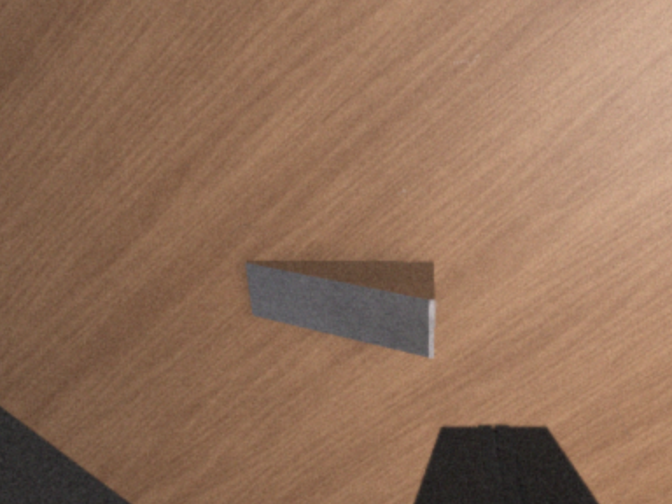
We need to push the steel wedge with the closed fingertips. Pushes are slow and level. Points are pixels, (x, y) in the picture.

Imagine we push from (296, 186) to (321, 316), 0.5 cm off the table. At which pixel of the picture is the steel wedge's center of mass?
(365, 300)

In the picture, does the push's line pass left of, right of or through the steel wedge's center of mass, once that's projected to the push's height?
Left of it

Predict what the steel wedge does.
It slides, and turns counterclockwise by about 40° (seen from above).
